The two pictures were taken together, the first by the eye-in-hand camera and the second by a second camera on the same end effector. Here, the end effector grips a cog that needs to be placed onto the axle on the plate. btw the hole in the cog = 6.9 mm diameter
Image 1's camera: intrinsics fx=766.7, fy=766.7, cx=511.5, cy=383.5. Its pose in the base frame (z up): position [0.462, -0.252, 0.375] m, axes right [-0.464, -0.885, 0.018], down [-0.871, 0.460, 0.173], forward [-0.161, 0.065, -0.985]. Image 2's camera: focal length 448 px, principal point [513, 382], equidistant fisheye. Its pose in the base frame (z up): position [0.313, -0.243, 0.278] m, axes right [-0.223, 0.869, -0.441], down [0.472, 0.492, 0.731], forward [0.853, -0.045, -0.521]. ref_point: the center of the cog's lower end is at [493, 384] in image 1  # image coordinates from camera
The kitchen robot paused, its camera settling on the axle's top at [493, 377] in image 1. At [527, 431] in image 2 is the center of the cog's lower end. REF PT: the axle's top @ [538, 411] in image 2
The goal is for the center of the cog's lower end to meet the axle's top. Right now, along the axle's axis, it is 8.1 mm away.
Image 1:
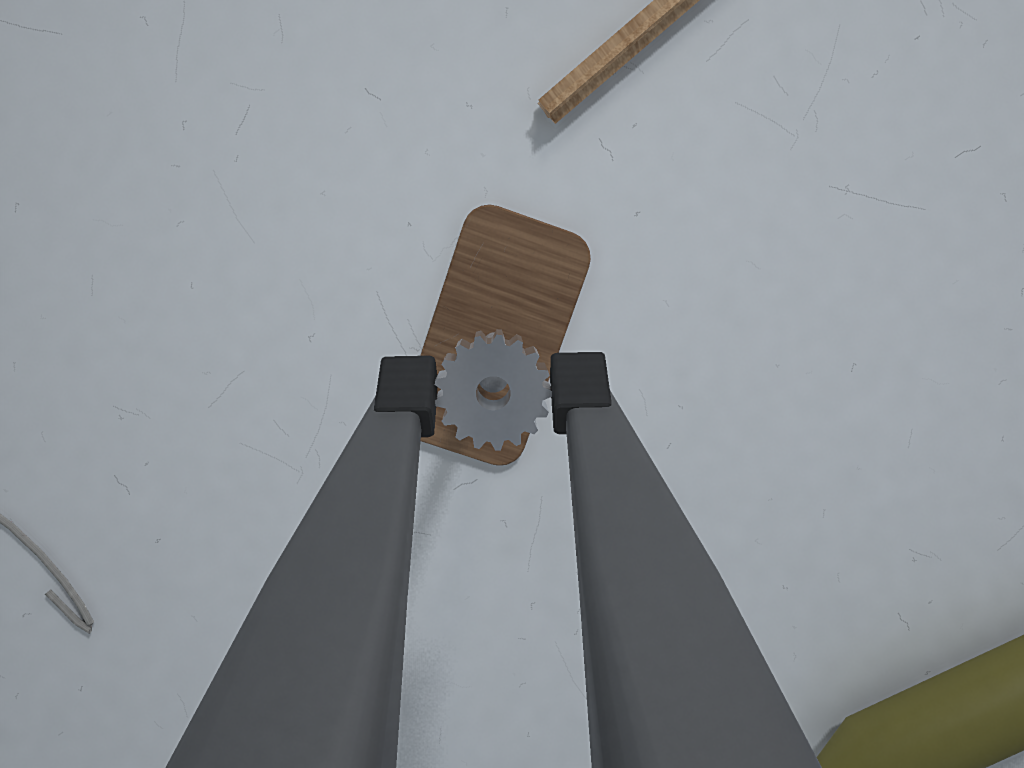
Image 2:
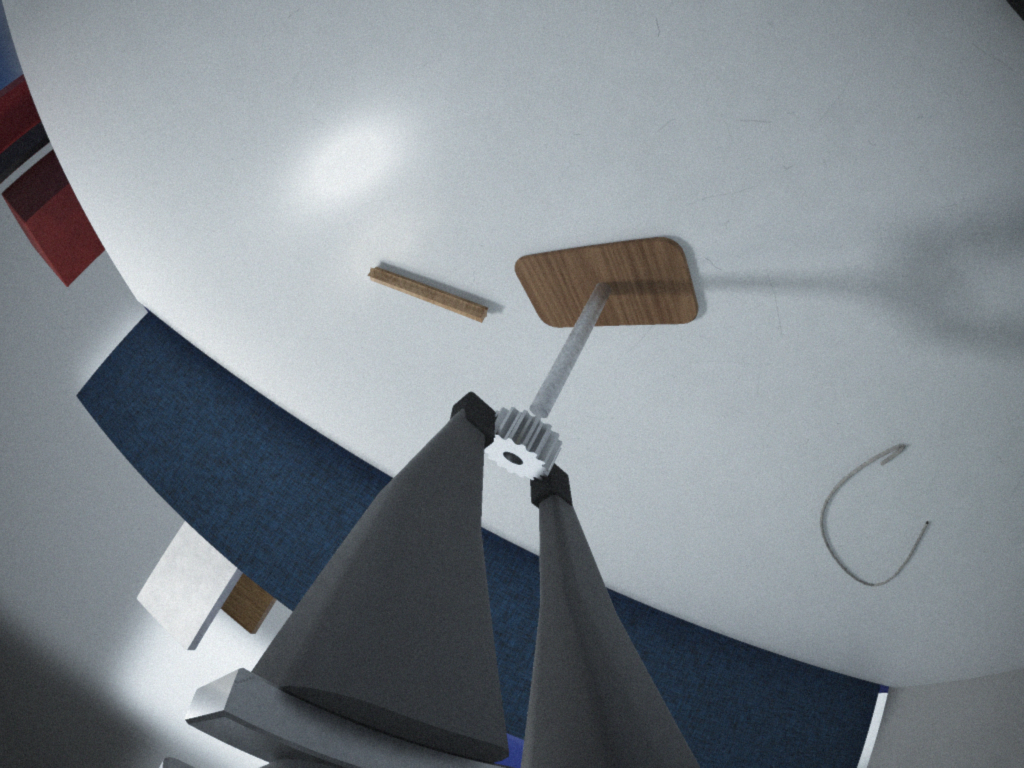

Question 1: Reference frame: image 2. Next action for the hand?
It's lined up and straight, so guide it straight on.
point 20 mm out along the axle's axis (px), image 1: [492, 394]
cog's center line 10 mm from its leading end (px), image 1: [493, 392]
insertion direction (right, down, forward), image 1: [-0.02, -0.17, 0.98]
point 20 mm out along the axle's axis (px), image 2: [510, 462]
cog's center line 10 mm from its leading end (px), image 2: [513, 457]
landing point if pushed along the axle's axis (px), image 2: [538, 411]
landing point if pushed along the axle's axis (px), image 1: [493, 378]
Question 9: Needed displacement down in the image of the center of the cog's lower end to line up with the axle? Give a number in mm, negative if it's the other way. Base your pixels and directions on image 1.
0.0
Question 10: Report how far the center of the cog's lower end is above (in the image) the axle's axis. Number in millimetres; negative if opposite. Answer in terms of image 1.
0.0
